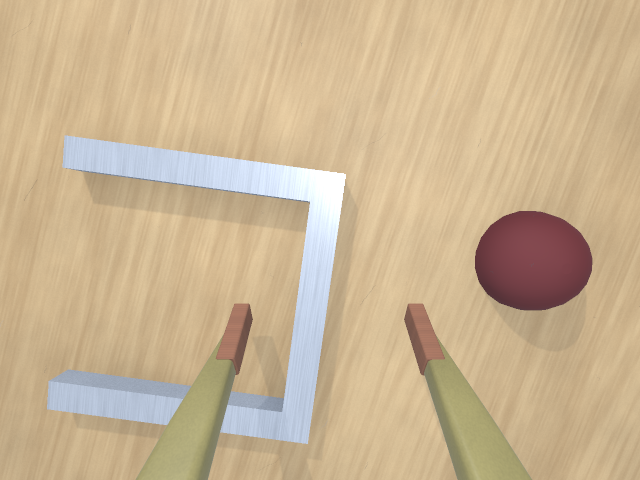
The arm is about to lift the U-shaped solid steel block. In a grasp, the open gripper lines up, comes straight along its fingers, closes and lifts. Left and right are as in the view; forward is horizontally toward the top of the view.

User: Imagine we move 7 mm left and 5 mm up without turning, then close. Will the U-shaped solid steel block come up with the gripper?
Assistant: No

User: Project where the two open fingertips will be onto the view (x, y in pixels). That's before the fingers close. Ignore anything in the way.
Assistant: [236, 314] and [394, 314]
